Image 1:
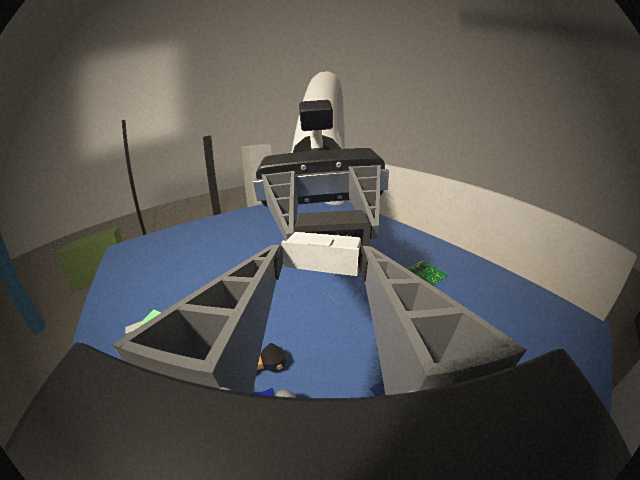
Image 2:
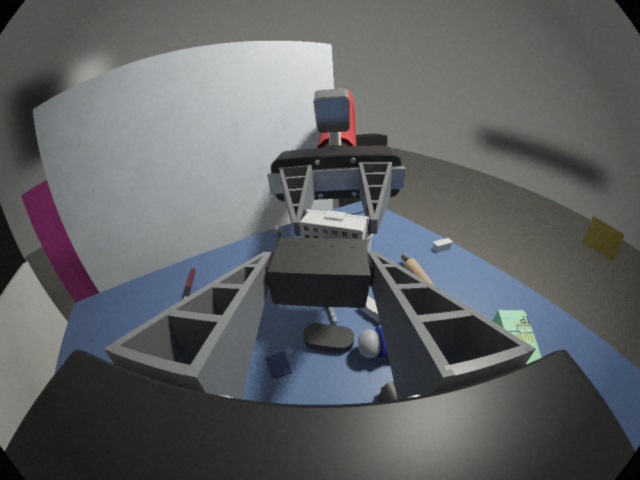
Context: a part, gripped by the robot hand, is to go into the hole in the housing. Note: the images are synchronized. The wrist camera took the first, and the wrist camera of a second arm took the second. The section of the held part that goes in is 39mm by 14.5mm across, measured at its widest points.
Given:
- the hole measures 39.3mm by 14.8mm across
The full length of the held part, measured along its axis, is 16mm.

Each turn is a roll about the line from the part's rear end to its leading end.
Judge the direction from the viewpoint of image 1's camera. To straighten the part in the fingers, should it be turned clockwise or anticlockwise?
clockwise
